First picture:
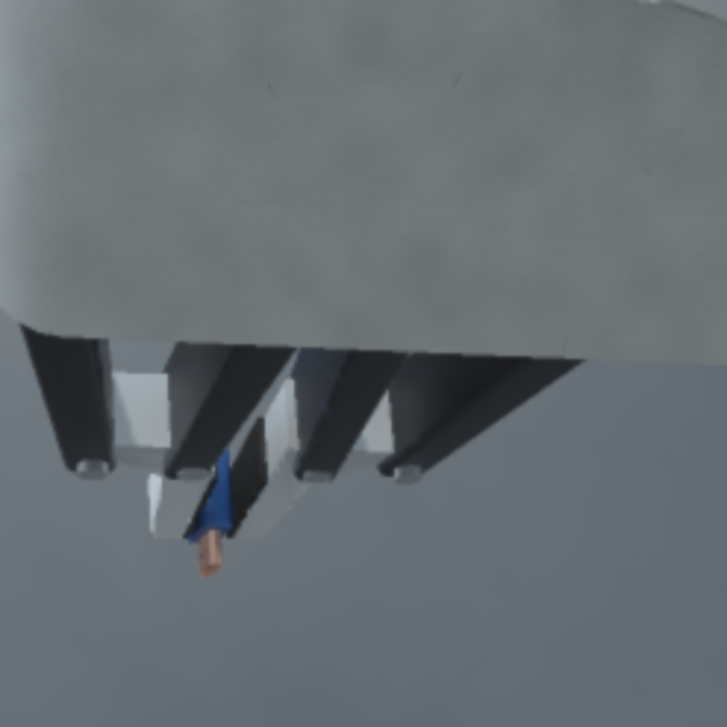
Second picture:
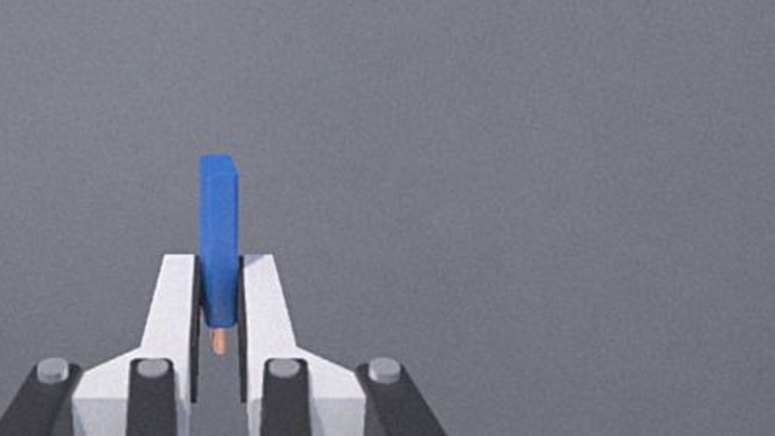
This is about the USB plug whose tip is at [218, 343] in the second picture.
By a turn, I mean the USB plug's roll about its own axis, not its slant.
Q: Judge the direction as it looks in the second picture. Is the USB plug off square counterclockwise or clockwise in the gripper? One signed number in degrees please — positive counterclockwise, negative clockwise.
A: 8
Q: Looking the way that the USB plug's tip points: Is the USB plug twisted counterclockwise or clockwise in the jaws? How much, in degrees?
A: 8° counterclockwise
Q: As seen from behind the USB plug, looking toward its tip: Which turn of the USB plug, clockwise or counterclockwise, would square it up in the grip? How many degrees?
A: 8° clockwise
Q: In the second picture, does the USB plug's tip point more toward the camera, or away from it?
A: away
